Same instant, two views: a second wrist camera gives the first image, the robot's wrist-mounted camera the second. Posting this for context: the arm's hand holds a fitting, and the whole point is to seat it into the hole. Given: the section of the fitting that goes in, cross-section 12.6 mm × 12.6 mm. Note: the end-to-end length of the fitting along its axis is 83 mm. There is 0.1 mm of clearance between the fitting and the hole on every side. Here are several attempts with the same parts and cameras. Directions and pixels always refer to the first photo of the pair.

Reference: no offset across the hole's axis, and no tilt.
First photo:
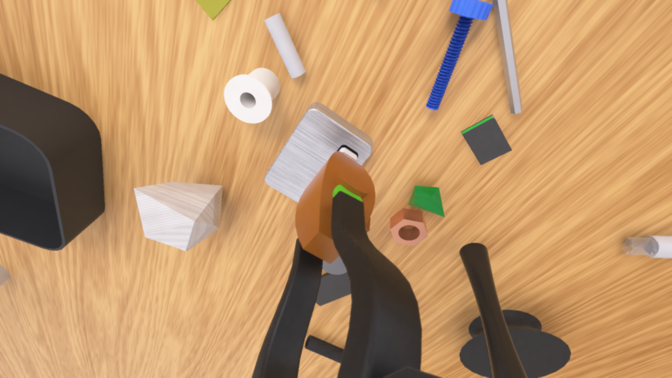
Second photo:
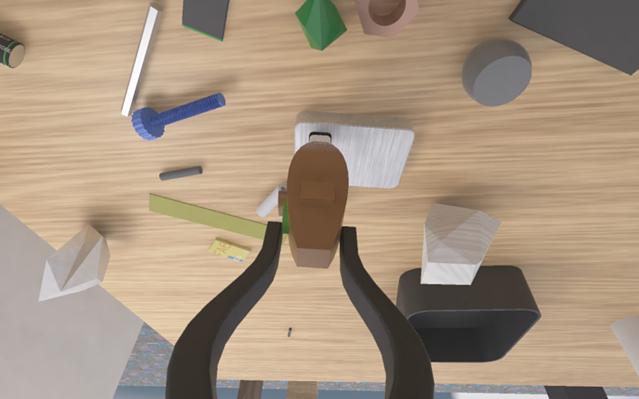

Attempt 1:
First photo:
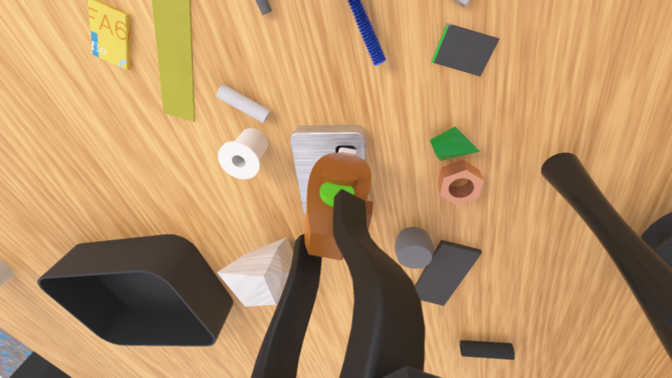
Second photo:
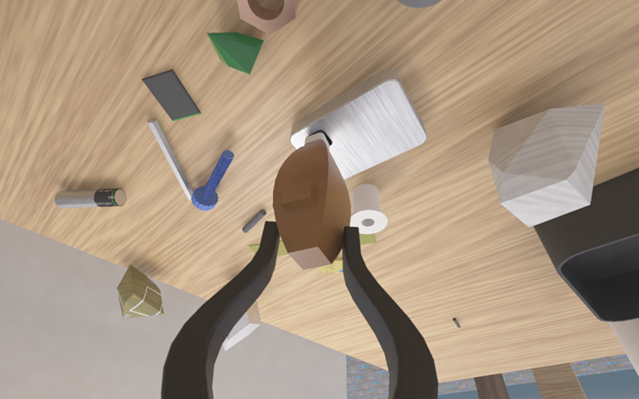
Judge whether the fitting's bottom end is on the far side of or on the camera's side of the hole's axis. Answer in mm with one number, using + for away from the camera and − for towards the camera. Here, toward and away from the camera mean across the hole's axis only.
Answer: -1

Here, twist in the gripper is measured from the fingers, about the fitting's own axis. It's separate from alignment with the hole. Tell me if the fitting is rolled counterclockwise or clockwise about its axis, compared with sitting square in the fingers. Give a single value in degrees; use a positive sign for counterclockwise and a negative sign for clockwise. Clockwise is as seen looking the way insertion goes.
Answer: 27.1

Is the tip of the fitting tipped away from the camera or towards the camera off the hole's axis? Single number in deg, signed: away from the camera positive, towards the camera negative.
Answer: 0.1

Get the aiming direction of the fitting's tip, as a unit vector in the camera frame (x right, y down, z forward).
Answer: [0.15, -0.58, 0.80]

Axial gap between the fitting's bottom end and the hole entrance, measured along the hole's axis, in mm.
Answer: 3 mm

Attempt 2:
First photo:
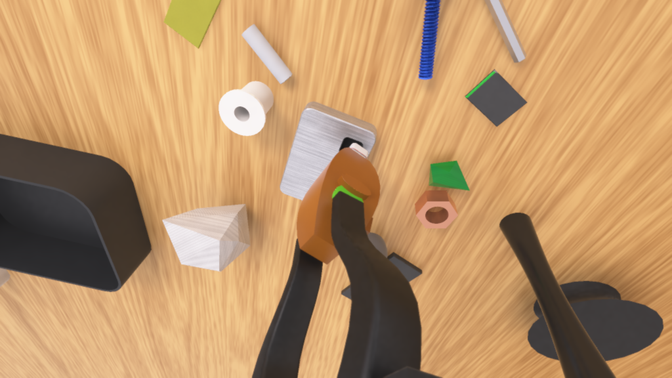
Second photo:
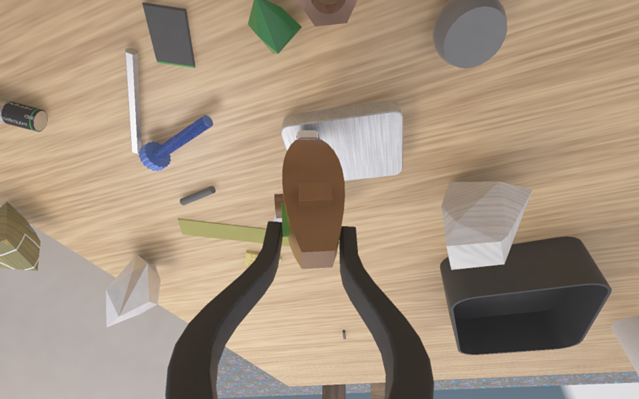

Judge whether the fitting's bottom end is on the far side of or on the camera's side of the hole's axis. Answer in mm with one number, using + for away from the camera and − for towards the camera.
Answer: 1

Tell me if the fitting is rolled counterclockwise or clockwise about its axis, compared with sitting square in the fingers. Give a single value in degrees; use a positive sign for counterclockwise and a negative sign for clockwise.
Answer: 1.0

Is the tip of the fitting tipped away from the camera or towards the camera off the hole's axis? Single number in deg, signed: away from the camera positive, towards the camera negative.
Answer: -4.8

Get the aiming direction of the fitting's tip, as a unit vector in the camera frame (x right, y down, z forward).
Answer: [0.25, -0.62, 0.74]

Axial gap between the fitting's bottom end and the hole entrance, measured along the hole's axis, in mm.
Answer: 3 mm
